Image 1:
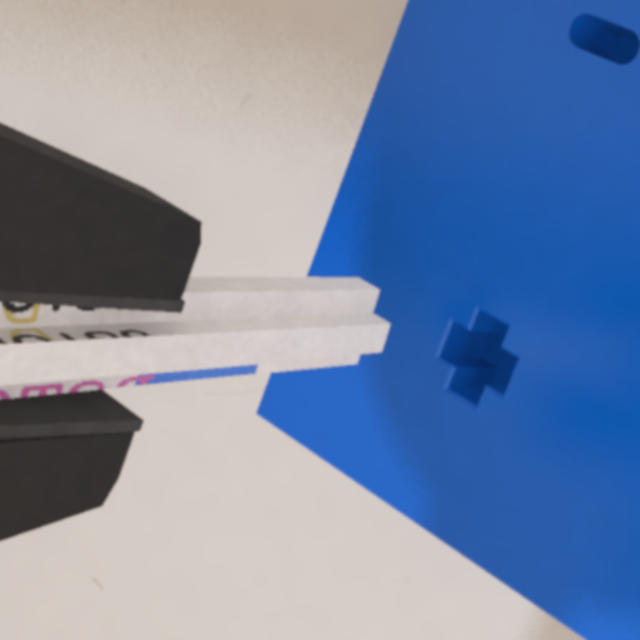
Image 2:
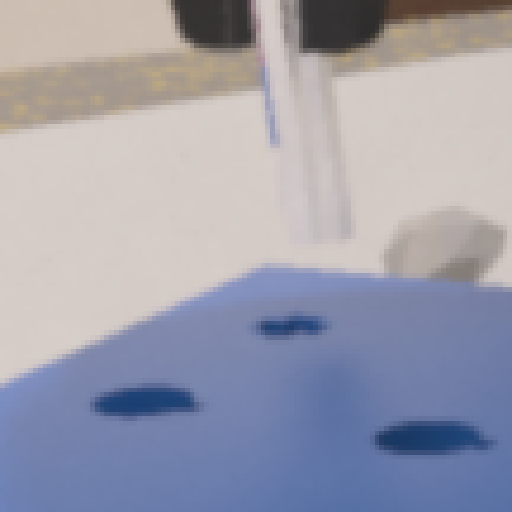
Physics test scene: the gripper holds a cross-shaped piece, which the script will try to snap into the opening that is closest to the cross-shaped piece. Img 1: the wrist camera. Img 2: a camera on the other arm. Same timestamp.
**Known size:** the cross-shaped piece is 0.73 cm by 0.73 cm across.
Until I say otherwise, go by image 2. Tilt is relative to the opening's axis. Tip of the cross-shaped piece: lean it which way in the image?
Left

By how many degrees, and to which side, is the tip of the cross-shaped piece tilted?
4° to the right

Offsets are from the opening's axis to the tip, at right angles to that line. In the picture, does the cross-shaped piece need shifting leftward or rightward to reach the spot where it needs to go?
It needs shifting leftward.

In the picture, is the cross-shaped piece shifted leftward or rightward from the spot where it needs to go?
It's shifted rightward.

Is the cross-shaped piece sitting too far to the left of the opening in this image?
No

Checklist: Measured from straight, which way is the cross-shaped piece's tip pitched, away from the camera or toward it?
The tip is pitched 3° toward the camera.

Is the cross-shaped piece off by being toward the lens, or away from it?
Away from the lens, 7 mm.

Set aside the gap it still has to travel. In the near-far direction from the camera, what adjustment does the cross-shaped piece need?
Move it nearer the camera.
